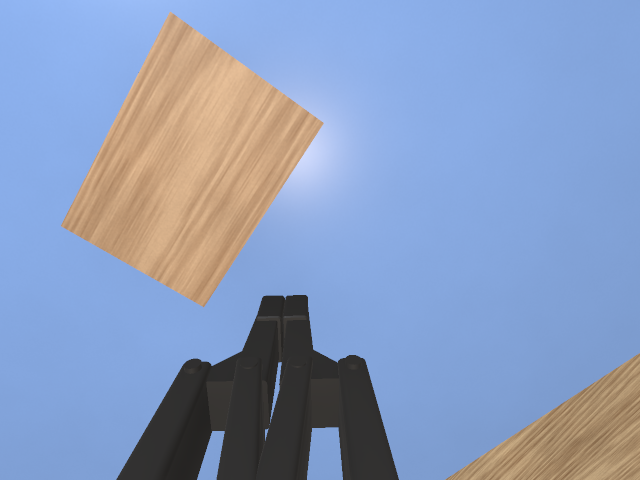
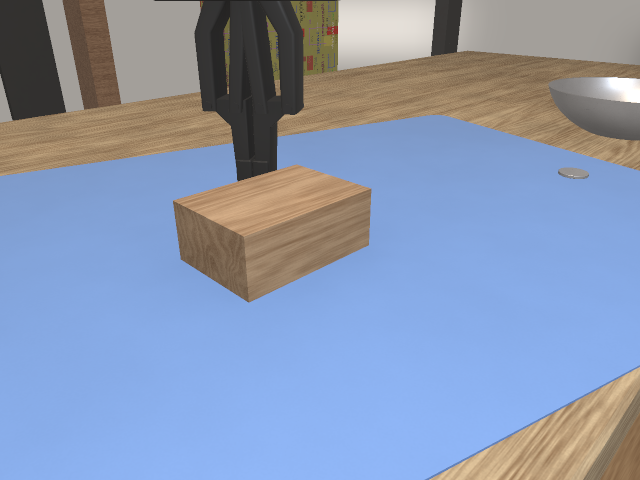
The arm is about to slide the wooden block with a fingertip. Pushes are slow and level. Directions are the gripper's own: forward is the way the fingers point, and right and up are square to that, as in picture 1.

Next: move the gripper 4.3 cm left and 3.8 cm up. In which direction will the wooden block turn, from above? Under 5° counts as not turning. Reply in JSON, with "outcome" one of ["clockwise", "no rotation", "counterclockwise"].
{"outcome": "clockwise"}
